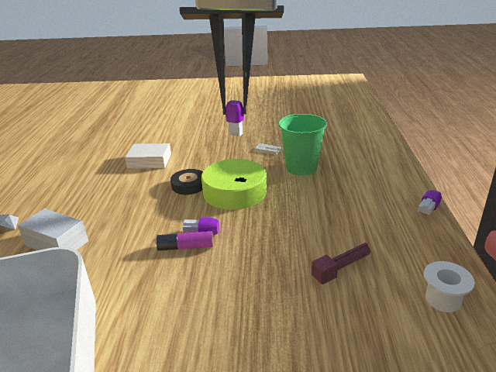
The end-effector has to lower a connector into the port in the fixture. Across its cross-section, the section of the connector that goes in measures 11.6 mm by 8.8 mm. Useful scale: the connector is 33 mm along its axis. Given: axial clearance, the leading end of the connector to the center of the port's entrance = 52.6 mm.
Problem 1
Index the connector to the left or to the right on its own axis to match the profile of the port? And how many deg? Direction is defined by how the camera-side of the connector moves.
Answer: Hard to tell from this view: probably between 10 degrees left and 30 degrees right. A closer look or another angle would help.
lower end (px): [235, 134]
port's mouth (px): [240, 180]
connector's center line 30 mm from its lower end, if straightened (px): [234, 105]
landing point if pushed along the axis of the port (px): [238, 181]
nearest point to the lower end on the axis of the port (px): [237, 133]
